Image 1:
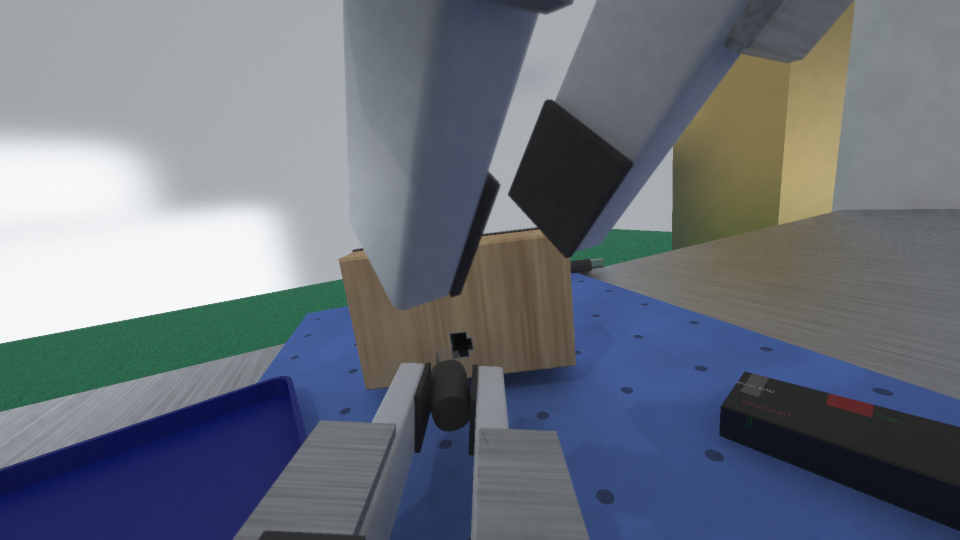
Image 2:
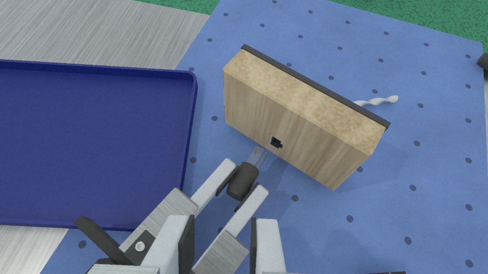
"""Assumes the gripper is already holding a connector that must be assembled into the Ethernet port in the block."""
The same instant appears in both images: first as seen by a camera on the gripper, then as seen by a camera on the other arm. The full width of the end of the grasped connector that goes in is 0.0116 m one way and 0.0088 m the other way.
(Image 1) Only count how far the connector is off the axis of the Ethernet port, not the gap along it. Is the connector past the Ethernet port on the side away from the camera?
Yes
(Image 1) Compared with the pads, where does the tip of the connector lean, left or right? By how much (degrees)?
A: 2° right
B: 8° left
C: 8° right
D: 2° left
B
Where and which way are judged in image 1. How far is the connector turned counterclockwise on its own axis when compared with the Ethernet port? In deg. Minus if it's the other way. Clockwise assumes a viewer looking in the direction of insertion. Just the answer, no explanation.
9
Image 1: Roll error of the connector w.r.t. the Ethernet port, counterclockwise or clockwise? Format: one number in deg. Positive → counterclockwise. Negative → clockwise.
9
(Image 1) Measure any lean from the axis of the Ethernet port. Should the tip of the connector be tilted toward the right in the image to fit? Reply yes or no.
yes
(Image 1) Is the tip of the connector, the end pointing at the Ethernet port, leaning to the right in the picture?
No
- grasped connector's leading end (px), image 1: [447, 359]
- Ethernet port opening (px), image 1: [459, 345]
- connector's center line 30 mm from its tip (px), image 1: [450, 398]
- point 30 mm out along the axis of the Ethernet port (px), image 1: [457, 378]
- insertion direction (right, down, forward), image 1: [-0.02, -0.21, 0.98]
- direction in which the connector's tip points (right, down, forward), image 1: [-0.12, -0.21, 0.97]
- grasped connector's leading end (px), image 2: [260, 151]
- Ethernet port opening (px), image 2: [275, 142]
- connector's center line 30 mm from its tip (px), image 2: [240, 185]
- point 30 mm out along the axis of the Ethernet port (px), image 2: [252, 173]
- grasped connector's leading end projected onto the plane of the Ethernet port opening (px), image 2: [269, 139]
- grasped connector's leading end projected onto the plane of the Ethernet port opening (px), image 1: [449, 346]
